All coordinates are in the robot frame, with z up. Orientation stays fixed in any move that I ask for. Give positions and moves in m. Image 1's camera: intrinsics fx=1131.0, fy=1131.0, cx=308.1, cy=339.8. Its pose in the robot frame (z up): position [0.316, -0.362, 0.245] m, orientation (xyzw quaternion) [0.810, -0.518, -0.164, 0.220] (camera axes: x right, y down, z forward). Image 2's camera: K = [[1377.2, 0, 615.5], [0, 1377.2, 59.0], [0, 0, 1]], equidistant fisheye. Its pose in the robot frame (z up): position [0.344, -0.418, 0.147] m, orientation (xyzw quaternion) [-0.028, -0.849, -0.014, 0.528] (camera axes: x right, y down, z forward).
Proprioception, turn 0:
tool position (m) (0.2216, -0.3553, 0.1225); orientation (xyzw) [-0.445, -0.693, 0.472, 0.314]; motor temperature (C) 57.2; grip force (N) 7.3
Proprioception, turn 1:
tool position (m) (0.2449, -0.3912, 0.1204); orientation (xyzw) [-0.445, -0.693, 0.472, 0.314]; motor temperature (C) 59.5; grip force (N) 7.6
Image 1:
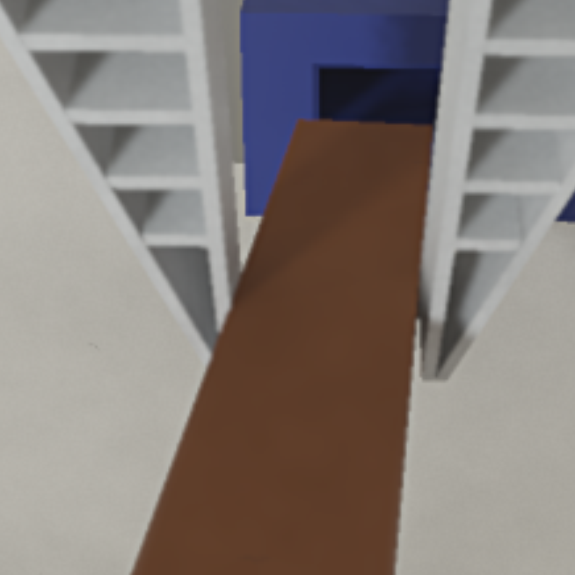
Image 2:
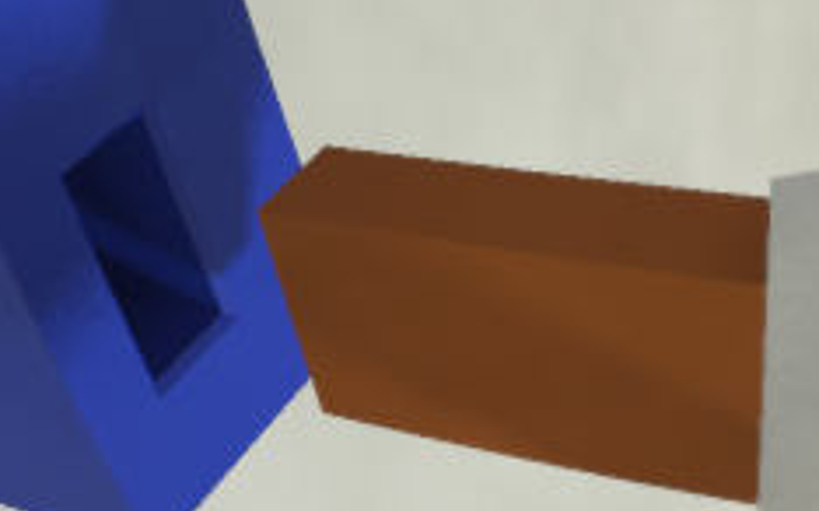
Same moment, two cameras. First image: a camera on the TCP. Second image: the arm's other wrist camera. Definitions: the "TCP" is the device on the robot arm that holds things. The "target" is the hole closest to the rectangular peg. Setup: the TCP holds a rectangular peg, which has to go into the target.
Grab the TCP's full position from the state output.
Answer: (0.2449, -0.3912, 0.1204)
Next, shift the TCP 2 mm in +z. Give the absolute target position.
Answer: (0.2449, -0.3912, 0.1224)
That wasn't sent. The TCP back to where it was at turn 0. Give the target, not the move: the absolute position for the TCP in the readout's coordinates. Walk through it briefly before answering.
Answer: Now at (0.2449, -0.3912, 0.1204)
Move by (-0.0233, 0.0359, 0.0021)
x: 0.2449 - 0.0233 = 0.2216
y: -0.3912 + 0.0359 = -0.3553
z: 0.1204 + 0.0021 = 0.1225
Final answer: (0.2216, -0.3553, 0.1225)
